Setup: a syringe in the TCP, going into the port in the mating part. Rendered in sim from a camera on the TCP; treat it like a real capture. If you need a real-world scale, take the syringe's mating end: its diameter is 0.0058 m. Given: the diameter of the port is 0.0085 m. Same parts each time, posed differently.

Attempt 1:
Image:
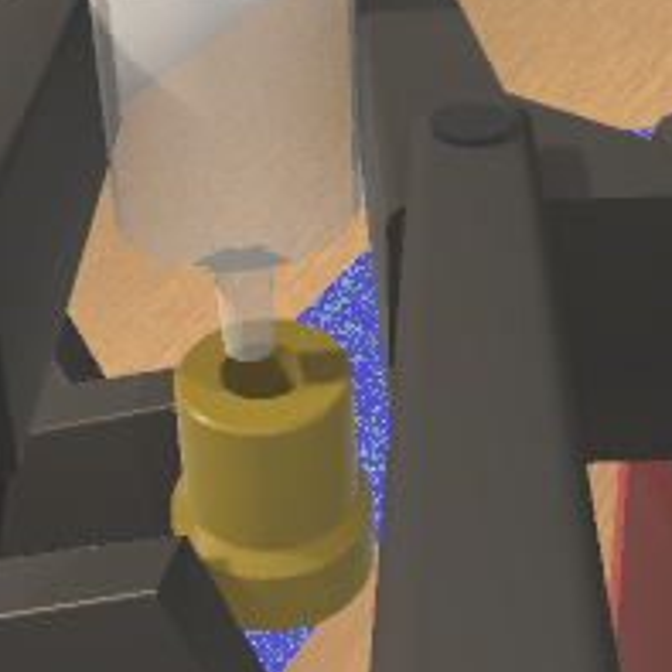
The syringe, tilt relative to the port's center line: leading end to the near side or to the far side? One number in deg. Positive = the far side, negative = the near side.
0
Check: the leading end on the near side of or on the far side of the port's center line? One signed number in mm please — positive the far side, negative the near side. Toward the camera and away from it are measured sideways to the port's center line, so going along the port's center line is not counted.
0
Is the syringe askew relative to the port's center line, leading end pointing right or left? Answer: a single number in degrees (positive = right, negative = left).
0

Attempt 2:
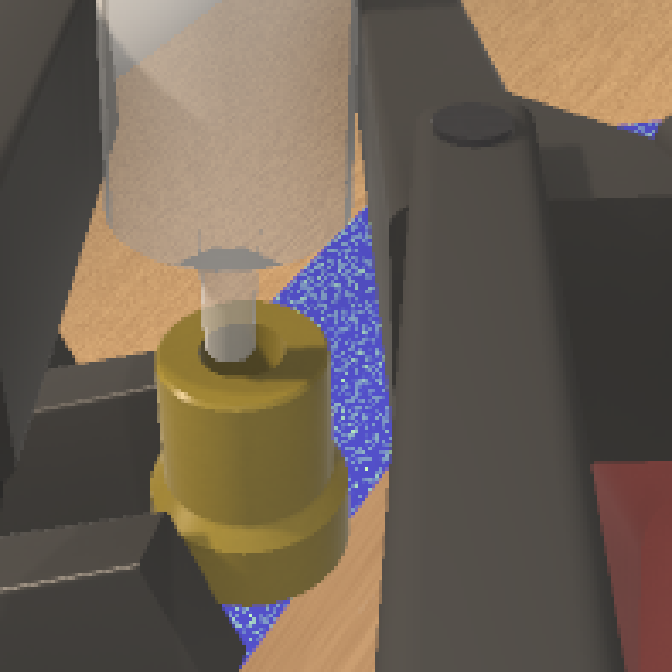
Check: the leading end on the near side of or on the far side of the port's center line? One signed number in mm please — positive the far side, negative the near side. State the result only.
-3
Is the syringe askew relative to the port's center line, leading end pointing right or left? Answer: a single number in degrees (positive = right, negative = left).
-3

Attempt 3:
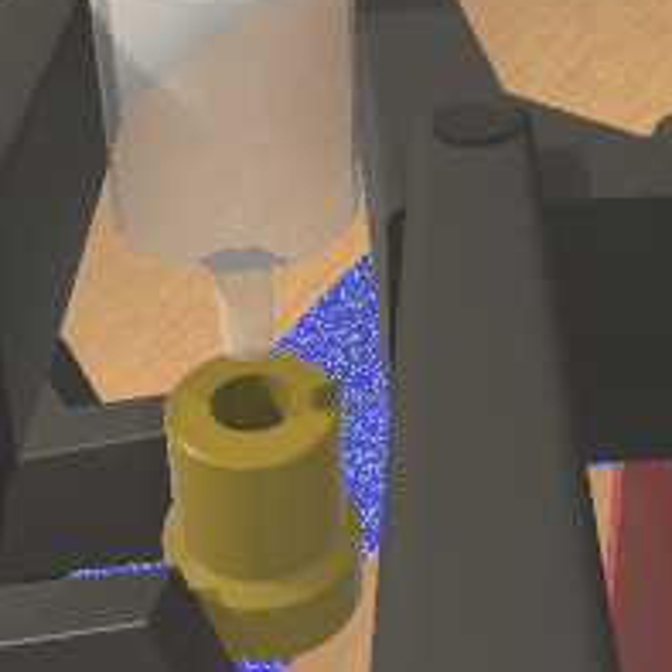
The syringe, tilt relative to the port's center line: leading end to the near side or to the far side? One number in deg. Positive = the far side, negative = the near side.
0
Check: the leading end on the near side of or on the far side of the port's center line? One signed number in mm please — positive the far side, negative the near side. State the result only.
0
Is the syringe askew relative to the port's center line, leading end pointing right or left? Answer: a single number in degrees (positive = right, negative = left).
0

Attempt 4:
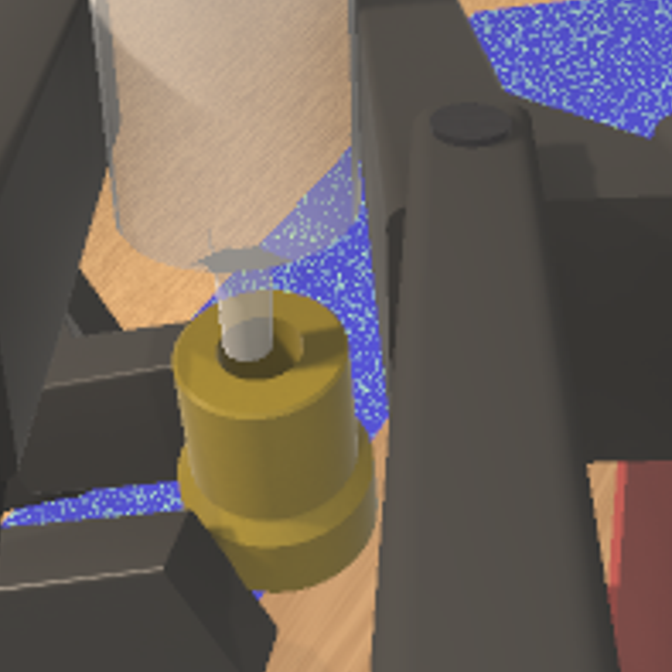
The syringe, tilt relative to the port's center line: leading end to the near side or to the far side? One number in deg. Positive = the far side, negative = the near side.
-7
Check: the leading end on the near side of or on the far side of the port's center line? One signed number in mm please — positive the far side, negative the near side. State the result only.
-1
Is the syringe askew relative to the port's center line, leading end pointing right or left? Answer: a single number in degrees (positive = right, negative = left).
-3
